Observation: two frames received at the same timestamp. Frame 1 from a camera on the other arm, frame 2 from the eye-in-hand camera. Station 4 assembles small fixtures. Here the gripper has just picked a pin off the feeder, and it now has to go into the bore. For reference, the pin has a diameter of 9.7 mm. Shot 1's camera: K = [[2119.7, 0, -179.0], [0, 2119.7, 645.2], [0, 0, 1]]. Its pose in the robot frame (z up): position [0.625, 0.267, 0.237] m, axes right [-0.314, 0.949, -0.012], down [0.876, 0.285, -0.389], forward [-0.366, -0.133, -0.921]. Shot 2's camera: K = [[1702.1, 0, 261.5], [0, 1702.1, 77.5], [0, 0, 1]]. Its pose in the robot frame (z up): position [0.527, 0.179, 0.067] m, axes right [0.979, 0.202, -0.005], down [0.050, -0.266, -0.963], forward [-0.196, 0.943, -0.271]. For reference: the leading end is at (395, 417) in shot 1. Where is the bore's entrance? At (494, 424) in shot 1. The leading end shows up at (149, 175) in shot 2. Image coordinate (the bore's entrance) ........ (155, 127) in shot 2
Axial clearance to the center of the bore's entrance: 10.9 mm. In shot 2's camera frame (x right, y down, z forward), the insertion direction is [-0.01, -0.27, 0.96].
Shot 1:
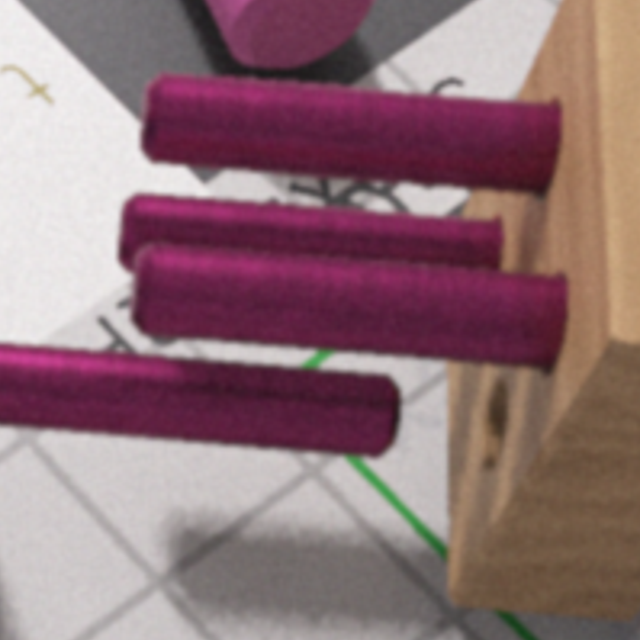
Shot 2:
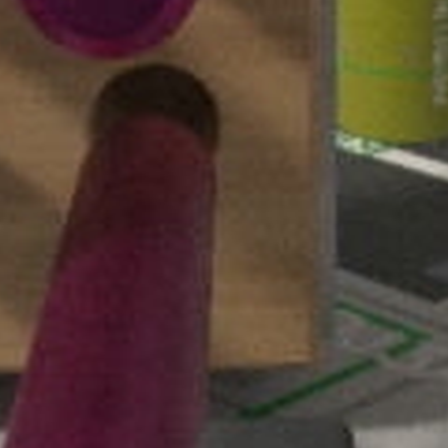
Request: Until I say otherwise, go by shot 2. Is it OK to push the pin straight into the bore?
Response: Yes. It's lined up and straight, so guide it straight in.
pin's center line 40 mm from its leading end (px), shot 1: (37, 387)
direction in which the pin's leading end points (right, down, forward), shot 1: [0.99, 0.09, -0.05]
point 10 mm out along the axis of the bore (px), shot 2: (148, 169)
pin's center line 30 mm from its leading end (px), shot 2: (120, 355)
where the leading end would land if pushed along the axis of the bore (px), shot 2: (156, 129)
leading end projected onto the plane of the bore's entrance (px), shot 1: (493, 425)
